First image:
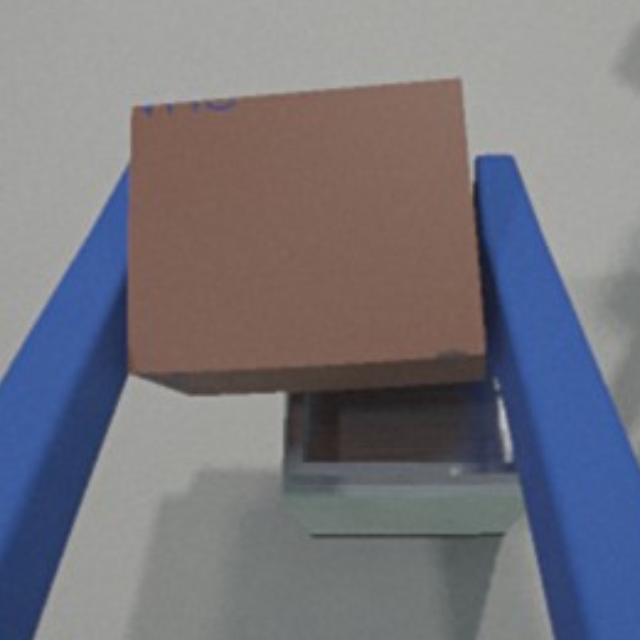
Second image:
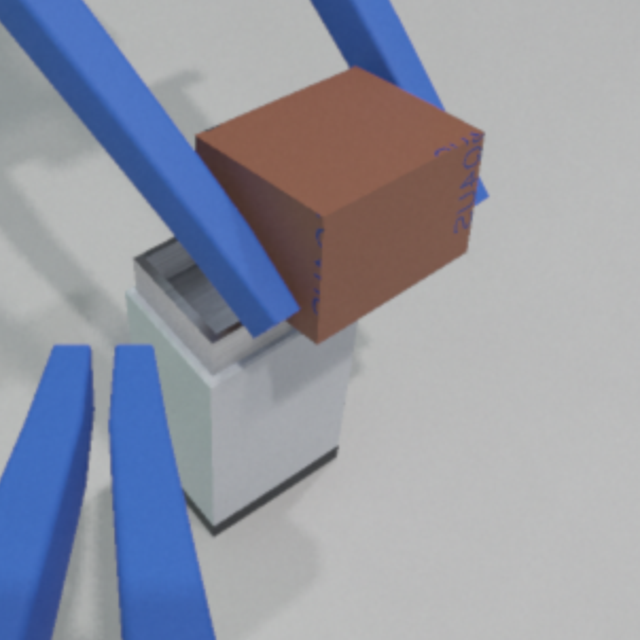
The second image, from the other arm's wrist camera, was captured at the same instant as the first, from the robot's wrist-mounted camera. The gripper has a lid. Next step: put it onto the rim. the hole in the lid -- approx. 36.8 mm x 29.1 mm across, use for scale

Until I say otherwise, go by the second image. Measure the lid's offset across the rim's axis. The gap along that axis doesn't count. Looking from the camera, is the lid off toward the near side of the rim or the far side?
Near side
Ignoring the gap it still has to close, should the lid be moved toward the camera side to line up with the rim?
No
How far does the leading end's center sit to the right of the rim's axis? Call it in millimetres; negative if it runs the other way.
17.9
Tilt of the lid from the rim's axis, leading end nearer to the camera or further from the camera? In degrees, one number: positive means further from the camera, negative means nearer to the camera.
-9
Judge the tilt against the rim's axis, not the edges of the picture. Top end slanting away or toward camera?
away
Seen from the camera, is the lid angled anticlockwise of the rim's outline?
Yes
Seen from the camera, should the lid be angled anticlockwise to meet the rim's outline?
No
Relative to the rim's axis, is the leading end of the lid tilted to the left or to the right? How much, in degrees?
2° right
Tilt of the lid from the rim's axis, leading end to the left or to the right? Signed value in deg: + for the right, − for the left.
2
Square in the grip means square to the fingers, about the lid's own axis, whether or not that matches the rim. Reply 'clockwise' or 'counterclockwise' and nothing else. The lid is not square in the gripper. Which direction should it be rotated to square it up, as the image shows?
clockwise
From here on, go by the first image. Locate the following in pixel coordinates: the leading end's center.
(329, 274)
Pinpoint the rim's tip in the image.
(414, 379)
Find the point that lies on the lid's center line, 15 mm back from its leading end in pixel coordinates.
(313, 249)
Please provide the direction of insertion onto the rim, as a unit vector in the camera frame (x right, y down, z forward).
[0.00, 0.47, 0.88]
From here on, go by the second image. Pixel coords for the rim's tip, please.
(243, 259)
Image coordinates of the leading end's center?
(335, 255)
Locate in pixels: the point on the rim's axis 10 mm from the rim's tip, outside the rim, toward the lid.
(243, 224)
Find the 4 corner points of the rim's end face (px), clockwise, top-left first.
(132, 257), (270, 186), (354, 262), (212, 344)
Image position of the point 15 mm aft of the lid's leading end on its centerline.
(339, 190)
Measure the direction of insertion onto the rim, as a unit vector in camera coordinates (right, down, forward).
[0.04, 0.64, 0.77]
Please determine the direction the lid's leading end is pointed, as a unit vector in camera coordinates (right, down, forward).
[0.05, 0.75, 0.66]
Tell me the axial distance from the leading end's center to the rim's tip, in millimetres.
5.7
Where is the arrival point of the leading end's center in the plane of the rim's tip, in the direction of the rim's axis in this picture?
(333, 275)
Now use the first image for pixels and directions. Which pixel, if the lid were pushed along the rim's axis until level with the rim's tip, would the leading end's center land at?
(332, 287)
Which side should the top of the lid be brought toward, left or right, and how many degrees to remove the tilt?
Right, 5°
